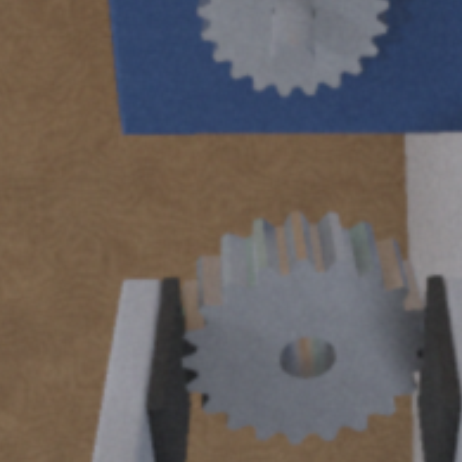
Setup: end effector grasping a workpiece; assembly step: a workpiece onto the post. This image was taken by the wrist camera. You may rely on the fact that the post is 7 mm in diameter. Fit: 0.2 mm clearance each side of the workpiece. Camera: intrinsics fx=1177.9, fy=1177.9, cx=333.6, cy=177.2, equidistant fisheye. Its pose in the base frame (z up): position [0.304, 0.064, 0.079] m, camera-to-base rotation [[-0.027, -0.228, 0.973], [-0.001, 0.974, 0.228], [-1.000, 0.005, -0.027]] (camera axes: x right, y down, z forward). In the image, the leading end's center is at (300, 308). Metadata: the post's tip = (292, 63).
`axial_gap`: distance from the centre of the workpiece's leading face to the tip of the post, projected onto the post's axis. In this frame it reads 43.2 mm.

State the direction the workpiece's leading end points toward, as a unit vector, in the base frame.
[0.93, -0.37, 0.09]

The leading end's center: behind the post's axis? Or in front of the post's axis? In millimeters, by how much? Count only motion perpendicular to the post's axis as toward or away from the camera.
Behind, 14 mm

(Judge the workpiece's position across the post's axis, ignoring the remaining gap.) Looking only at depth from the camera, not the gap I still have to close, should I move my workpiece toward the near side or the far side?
Toward the near side.

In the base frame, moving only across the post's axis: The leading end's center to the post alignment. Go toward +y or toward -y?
-y

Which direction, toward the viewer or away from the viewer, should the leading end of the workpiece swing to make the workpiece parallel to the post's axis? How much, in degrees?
0°

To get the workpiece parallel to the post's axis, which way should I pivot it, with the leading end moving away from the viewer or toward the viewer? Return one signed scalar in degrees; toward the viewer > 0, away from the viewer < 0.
0

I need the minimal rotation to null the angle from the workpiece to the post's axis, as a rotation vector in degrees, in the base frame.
[2, 5, 0]

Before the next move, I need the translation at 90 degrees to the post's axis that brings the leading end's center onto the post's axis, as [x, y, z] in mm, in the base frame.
[-5.1, -13.0, 1.1]

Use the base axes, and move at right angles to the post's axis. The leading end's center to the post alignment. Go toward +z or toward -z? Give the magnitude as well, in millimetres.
+z, 1 mm

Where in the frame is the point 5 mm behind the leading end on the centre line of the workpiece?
(304, 332)

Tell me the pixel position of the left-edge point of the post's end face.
(270, 63)

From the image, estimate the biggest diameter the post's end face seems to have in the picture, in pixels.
44 px

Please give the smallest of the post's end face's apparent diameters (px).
38 px

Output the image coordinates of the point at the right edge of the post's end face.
(314, 63)

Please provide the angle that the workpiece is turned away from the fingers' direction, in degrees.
5°

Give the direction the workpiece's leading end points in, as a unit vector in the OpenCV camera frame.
[-0.11, -0.57, 0.82]

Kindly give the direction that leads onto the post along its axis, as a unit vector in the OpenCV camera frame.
[-0.03, -0.57, 0.82]

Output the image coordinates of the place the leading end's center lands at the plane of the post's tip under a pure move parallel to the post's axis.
(300, 137)
